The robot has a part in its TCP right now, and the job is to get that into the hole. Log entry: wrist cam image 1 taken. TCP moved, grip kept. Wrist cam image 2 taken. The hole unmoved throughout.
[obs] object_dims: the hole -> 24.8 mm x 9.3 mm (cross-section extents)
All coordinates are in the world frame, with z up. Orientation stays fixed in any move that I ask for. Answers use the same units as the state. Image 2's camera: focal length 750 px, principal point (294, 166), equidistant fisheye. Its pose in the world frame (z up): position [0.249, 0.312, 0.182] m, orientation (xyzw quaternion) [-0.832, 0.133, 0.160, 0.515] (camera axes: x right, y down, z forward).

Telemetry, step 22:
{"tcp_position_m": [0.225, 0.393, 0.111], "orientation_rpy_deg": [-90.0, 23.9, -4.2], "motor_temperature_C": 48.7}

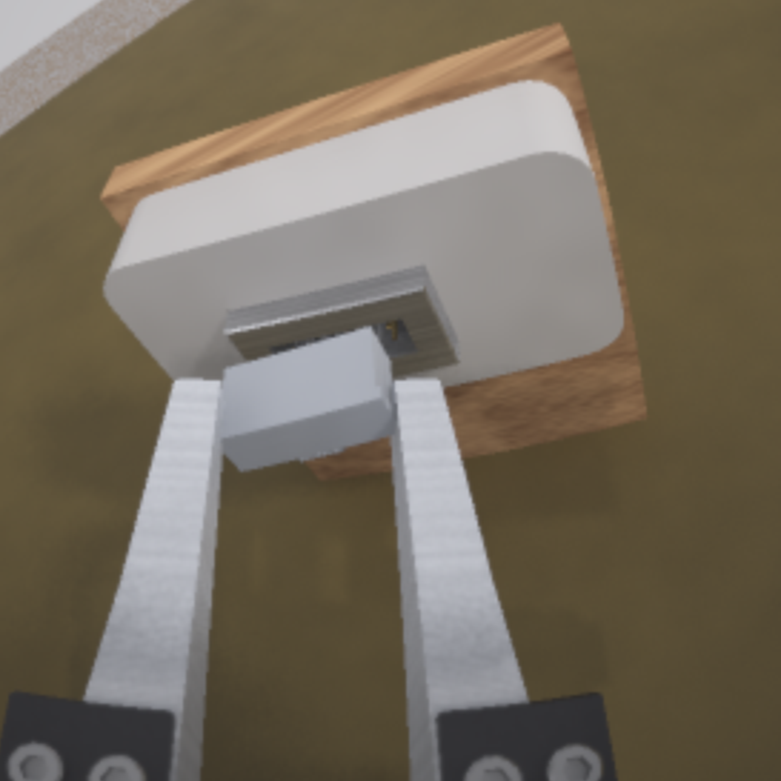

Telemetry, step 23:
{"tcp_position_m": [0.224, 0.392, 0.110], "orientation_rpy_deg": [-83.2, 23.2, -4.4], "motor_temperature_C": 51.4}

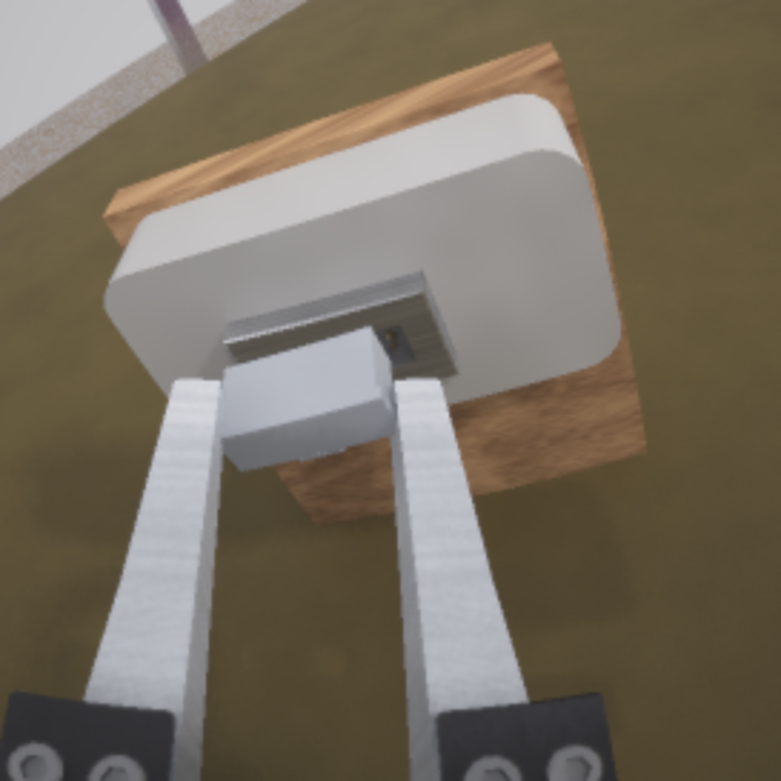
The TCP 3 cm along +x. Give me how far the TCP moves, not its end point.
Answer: [0.030, 0.000, 0.000]
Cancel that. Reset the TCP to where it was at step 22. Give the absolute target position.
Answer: [0.225, 0.393, 0.111]
